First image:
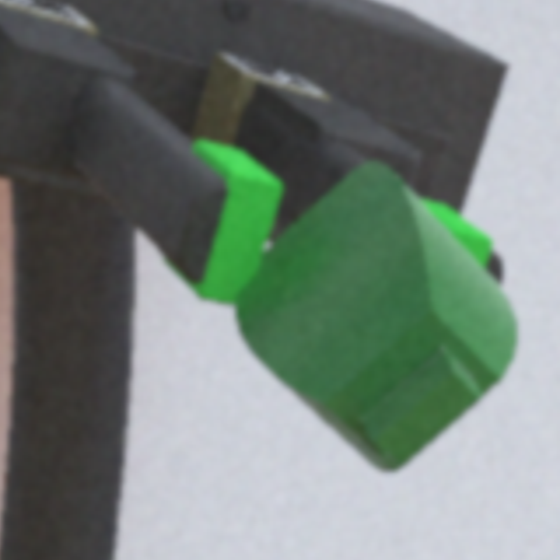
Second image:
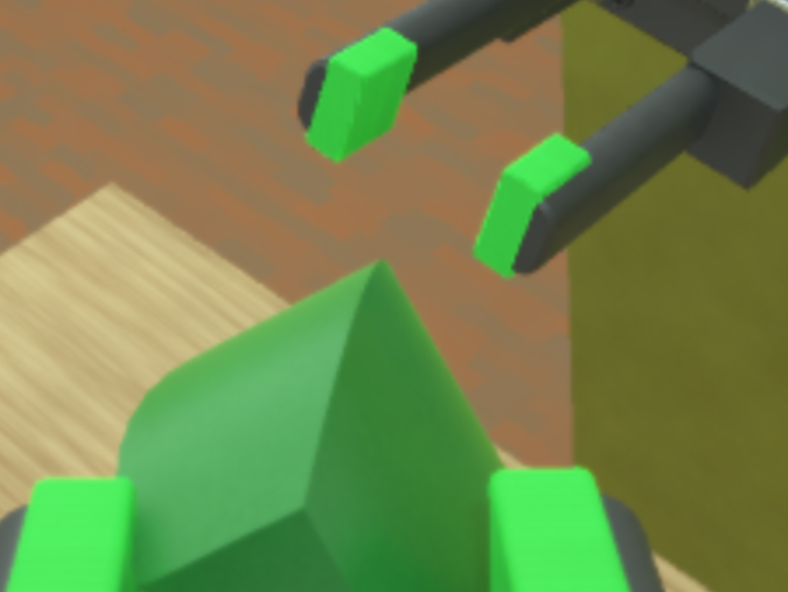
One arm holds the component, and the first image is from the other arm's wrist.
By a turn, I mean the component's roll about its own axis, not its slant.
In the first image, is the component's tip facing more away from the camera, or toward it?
Toward
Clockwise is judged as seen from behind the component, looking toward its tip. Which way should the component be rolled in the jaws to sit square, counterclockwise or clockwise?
Clockwise
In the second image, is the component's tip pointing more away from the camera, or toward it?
Away
